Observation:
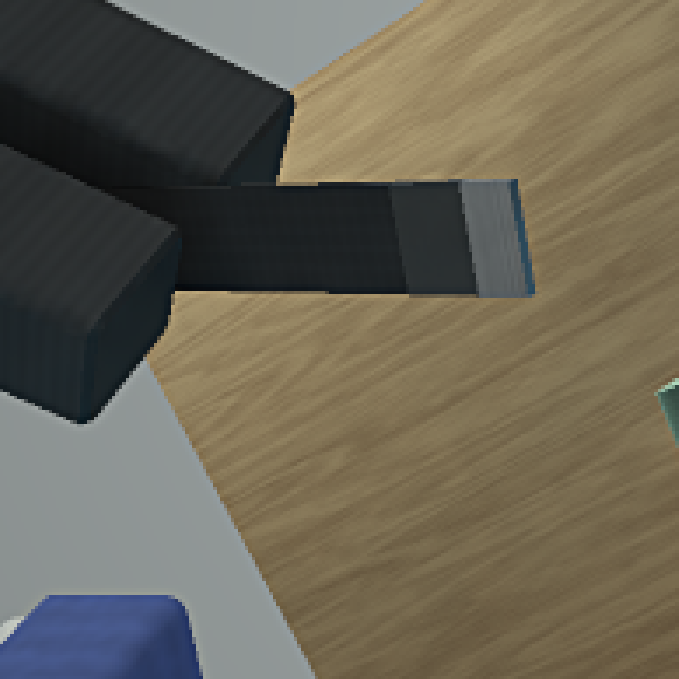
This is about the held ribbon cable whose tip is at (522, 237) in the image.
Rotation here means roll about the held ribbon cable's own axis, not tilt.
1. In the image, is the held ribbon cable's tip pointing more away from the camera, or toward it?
Toward

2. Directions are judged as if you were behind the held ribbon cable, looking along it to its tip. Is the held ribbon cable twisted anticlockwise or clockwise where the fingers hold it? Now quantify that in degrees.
Anticlockwise, 32°

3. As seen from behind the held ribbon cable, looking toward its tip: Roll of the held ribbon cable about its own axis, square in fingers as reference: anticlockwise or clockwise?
Anticlockwise

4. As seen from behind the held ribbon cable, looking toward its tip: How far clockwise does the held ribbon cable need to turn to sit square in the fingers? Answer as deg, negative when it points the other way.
32
